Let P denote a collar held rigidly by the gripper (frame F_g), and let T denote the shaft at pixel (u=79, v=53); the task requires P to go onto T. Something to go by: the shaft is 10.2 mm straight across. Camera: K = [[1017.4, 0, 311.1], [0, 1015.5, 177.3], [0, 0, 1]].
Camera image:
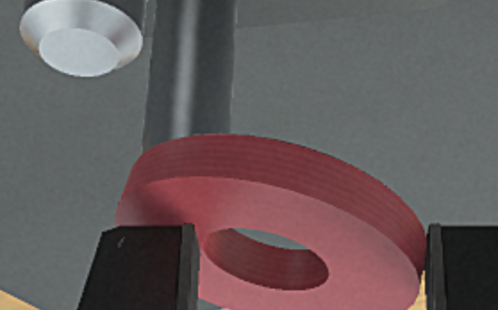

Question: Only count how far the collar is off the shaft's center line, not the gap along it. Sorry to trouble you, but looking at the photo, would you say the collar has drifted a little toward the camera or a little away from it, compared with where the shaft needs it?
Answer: away

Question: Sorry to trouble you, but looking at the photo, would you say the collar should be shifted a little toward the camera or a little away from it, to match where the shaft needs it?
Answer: toward

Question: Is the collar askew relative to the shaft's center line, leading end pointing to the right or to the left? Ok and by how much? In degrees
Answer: right, 13°

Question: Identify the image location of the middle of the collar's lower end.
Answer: (277, 218)

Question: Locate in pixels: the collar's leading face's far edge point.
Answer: (261, 277)

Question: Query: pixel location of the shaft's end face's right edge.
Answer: (119, 56)

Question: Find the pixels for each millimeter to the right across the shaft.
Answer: 12.2

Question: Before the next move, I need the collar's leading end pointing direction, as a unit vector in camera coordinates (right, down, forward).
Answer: [0.22, -0.84, 0.50]

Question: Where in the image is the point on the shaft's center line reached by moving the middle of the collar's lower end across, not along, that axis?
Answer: (65, 145)

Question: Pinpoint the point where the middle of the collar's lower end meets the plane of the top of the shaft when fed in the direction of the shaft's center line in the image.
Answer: (278, 133)

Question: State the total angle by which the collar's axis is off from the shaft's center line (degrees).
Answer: 13°
